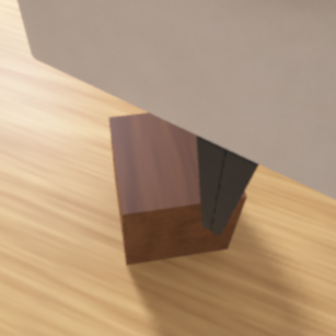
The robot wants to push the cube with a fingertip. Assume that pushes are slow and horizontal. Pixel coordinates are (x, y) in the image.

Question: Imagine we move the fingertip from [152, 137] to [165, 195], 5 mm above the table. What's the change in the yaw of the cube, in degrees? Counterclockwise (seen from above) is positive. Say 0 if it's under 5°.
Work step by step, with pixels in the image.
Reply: In the image, it goes mostly down.
The center of mass is at [170, 185]. Projected to the push's height, it's at [168, 207].
The push's line passes through the center of mass.
Pushing down, through the center of mass, slides it with almost no turn.
Answer: 0
